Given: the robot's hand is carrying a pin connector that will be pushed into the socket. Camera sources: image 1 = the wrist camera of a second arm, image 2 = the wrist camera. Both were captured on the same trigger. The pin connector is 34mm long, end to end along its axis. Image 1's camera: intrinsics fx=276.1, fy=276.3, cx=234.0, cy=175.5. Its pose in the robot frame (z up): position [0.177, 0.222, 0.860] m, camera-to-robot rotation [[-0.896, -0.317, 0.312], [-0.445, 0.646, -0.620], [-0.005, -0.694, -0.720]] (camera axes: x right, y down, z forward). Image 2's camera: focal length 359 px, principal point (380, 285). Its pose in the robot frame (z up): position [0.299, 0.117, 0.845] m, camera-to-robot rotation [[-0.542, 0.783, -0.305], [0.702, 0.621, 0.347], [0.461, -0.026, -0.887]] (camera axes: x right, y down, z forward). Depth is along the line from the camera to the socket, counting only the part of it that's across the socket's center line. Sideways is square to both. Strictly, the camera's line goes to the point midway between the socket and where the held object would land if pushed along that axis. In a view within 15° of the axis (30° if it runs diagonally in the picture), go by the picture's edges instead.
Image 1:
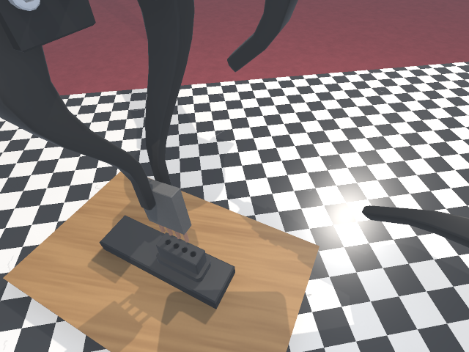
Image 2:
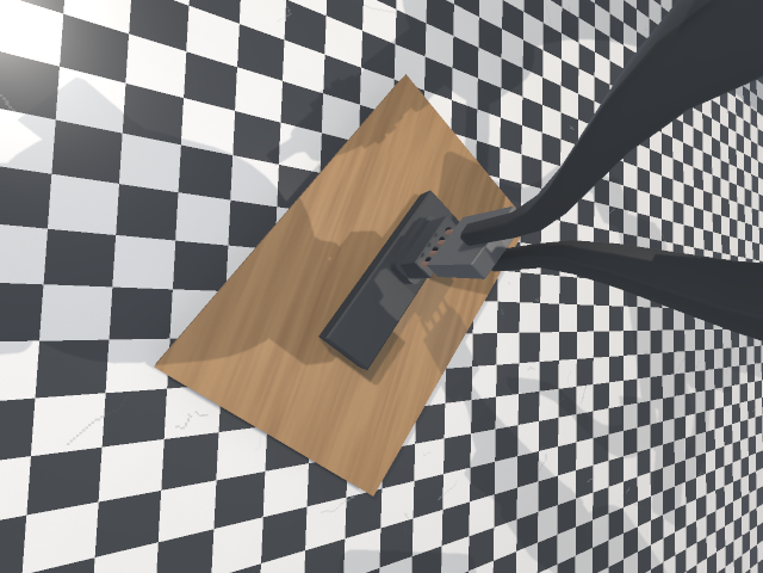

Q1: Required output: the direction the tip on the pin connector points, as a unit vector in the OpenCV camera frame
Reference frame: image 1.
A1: [0.10, 0.75, 0.65]

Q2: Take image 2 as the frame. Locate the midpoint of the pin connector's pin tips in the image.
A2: (435, 248)

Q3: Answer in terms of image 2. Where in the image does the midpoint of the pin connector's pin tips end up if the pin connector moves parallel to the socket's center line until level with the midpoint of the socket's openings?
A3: (428, 249)

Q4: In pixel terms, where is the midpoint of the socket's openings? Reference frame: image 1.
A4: (180, 247)

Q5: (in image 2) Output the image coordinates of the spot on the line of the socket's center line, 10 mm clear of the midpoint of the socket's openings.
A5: (456, 242)

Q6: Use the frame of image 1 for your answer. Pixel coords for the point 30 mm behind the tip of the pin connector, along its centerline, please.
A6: (158, 193)

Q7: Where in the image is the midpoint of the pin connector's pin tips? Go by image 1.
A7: (175, 235)

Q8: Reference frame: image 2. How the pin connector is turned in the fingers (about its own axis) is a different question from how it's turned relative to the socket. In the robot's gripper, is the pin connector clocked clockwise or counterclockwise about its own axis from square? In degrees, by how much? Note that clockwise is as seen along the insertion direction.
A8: 0°

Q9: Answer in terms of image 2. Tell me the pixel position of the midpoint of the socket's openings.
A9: (439, 246)

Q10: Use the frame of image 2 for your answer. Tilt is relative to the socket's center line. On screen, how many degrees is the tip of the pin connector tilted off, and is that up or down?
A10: 3°, up

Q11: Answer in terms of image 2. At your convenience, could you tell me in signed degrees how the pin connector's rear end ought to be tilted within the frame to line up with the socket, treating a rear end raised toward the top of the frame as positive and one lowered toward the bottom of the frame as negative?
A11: +3°

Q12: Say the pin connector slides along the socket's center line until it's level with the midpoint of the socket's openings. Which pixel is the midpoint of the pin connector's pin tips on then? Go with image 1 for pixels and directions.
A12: (176, 240)

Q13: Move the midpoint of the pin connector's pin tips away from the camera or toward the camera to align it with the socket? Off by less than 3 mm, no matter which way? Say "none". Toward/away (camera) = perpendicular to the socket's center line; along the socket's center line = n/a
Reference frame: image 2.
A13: Away

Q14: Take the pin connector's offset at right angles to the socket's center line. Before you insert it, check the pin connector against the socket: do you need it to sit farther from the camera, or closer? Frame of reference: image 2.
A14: Farther

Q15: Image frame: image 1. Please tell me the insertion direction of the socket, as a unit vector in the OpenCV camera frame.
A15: [0.00, 0.69, 0.72]

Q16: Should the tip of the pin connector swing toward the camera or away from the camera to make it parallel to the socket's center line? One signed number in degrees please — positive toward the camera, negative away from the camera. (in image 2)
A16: 7

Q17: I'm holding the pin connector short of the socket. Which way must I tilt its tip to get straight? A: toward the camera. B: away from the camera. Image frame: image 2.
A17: A

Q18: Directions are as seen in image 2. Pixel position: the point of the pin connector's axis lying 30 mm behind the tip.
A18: (489, 243)

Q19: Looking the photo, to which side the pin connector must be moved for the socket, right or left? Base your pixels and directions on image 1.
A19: Right

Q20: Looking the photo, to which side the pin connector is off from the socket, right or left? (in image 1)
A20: Left

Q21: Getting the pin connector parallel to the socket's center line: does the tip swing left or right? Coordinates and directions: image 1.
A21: Left
